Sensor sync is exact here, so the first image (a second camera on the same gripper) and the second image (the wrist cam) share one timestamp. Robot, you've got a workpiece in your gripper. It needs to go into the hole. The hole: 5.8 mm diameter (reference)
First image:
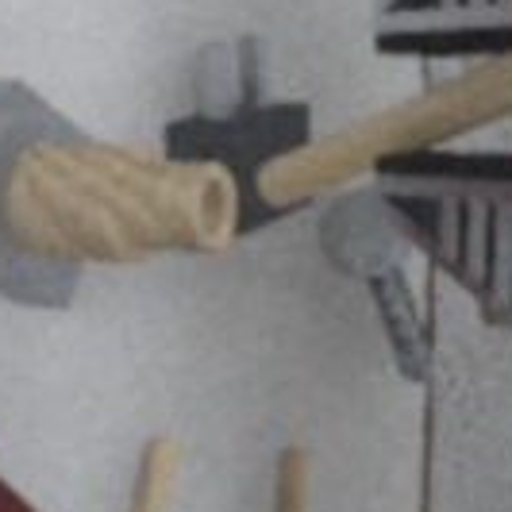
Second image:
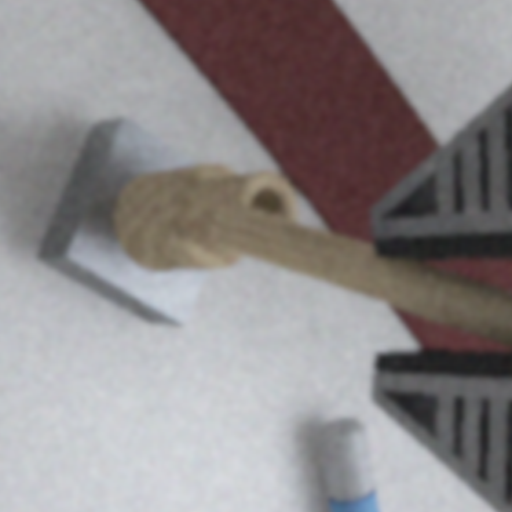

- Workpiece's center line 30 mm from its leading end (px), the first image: (456, 106)
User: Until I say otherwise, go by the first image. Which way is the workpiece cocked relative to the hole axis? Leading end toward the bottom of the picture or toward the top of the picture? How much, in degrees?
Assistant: Down, 15.8°
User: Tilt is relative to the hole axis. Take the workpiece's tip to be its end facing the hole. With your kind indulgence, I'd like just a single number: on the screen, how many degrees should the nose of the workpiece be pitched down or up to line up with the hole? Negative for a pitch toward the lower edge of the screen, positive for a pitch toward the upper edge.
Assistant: +15.8°
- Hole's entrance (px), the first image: (217, 208)
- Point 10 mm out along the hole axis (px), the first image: (298, 213)
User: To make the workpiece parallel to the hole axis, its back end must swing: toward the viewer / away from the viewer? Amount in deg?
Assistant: Away, 25.1°
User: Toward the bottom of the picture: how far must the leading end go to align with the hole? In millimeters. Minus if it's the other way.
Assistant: 3.0
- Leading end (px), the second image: (222, 223)
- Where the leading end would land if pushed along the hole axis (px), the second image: (210, 224)
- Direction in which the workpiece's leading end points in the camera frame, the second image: [-0.73, -0.31, 0.61]
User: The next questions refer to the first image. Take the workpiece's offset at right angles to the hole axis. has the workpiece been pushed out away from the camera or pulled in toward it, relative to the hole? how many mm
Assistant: pushed out away from the camera, 9.3 mm
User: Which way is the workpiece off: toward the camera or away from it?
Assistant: Away from the camera, 9.3 mm.
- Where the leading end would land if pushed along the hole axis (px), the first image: (257, 184)
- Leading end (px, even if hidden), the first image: (274, 185)
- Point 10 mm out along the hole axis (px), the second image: (327, 204)
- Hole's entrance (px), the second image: (271, 210)
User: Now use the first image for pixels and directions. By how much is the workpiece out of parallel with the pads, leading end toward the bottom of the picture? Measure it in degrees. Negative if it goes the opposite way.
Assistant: 17.8
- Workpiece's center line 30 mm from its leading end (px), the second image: (462, 302)
